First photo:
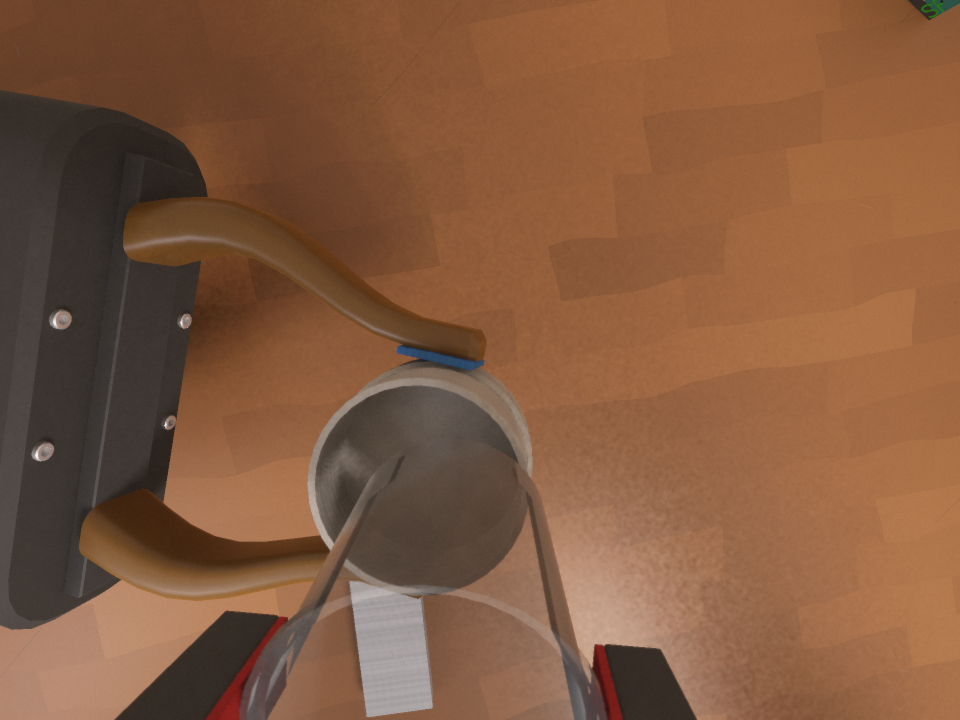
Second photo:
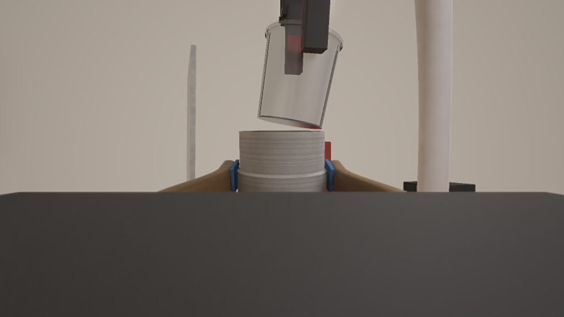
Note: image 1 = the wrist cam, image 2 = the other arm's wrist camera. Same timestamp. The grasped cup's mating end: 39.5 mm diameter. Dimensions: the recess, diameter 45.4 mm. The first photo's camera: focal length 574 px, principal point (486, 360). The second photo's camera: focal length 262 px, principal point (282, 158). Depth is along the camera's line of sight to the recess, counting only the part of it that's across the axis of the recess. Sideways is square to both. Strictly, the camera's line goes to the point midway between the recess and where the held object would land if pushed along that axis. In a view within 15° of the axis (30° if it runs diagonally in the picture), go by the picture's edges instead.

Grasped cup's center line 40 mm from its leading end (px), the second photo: (300, 56)
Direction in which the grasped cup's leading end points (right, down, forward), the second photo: [-0.17, 0.98, 0.05]

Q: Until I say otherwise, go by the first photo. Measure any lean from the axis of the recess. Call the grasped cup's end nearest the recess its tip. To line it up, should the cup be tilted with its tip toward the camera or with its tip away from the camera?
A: Tilt it 9° with its tip away from the camera.
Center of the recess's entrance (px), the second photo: (282, 131)
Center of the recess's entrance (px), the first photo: (417, 488)
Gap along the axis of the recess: 4.4 mm

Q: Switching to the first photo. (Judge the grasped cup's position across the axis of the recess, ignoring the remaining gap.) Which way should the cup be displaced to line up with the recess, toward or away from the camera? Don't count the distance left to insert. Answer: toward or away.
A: toward

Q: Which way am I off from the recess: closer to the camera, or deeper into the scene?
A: Deeper into the scene.
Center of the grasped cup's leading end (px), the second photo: (289, 123)

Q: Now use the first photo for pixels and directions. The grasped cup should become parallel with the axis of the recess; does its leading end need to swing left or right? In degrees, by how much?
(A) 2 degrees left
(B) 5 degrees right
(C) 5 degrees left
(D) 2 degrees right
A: B
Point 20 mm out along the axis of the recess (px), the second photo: (282, 95)
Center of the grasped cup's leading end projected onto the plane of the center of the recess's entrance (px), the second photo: (289, 130)
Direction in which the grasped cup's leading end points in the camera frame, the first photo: [0.01, -0.27, 0.96]
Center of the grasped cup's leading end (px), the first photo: (451, 524)
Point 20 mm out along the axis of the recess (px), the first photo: (399, 523)
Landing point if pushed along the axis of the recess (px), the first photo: (453, 517)
